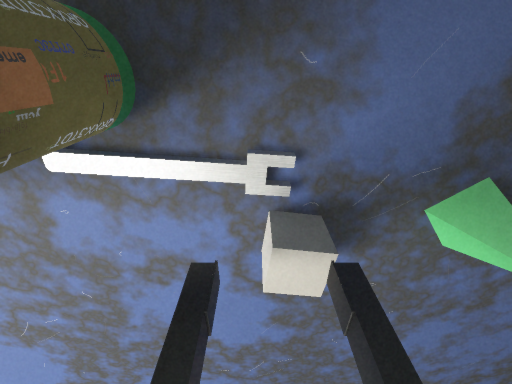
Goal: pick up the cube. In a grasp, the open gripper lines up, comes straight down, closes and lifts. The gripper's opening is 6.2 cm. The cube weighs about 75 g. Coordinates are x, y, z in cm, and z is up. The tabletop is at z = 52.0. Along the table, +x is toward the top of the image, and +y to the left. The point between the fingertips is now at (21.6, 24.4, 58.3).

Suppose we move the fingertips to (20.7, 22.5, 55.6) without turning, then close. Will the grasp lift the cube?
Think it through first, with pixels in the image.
Open fingertips: (253, 248) and (343, 248)
Their height above the table: 3.6 cm
Way in: clear.
The fingers overlap it by 0.8 cm from their tips.
Width at the pads: 4.4 cm
Once gripped, the pads press on it head-on.
Weight: about 75 g
Center of mass: (293, 251), 1.6 cm horizontally from the middle of where it's gripped
The pads can hold that.
Answer: Yes.

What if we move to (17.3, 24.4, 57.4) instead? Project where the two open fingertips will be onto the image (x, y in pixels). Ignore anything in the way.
(225, 304) and (315, 304)

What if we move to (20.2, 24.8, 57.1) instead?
(216, 271) and (313, 271)
